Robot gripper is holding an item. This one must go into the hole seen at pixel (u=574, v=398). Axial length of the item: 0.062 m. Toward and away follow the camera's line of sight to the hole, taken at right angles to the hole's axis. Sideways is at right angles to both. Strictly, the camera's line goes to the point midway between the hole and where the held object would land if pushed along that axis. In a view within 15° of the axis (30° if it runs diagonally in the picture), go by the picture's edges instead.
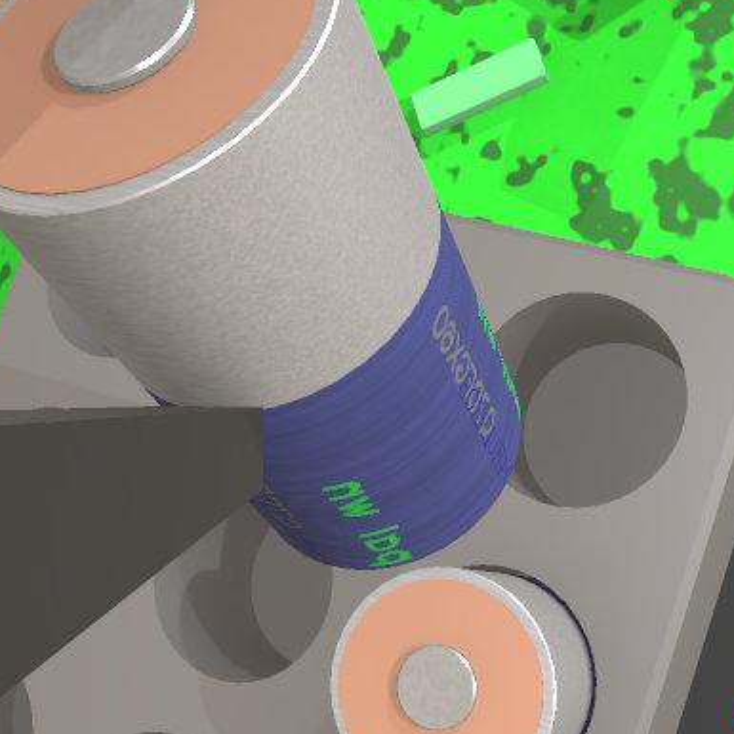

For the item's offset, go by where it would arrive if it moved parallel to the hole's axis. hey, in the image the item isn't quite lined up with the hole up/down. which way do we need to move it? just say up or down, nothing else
up
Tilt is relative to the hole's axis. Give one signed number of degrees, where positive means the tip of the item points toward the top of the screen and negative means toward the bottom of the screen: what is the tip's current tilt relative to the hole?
-18.0
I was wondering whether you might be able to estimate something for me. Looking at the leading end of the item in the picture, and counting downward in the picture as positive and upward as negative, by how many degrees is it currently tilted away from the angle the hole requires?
+18.0°
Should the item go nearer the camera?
Yes
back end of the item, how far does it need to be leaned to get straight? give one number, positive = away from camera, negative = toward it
-10.7°
